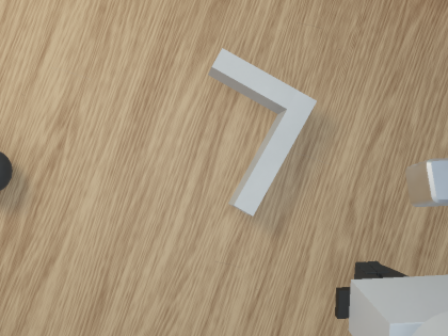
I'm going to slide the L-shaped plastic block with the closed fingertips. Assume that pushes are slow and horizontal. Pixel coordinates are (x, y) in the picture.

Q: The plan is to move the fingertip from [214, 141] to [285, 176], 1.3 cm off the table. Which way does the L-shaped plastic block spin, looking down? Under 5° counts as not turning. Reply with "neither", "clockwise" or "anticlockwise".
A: anticlockwise
